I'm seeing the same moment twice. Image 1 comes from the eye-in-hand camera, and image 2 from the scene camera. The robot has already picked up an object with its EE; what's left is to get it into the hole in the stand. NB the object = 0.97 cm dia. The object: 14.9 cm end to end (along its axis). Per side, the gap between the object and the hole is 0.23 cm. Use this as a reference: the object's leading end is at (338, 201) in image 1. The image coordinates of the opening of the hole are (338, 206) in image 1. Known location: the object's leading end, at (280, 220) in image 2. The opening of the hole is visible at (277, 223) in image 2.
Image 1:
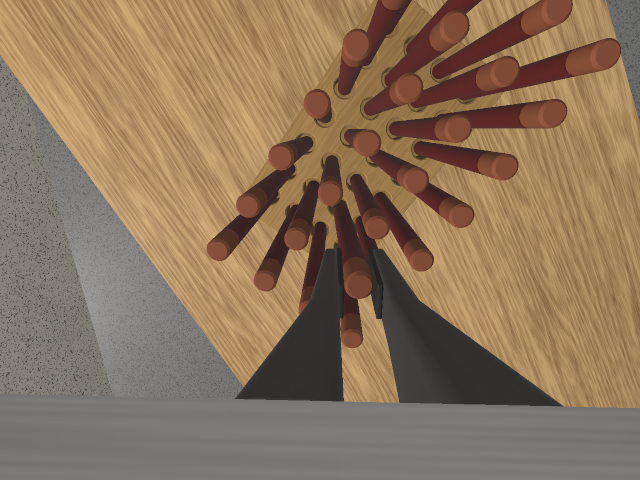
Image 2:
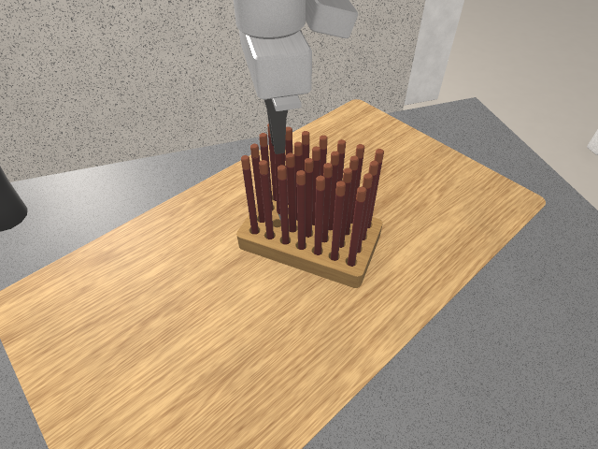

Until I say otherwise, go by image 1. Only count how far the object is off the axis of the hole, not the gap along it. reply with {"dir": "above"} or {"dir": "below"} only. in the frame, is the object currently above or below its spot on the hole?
{"dir": "above"}
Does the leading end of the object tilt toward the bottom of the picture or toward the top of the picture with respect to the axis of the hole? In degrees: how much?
down, 1.1 degrees
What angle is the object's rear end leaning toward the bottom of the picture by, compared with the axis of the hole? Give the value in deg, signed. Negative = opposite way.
-1.1
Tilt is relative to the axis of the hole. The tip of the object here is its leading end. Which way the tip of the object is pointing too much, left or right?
It points too much to the left.
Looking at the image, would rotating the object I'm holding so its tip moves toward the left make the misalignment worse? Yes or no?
Yes
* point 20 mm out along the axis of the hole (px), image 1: (338, 212)
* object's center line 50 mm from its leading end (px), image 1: (342, 216)
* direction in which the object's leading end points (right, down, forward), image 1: [0.01, -0.29, 0.96]
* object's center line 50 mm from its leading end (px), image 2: (279, 194)
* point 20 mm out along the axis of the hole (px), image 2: (276, 213)
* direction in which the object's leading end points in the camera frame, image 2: [-0.01, 0.64, 0.77]
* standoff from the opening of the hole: 5.2 mm
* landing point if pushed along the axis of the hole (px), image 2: (280, 222)
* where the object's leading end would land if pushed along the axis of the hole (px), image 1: (338, 200)
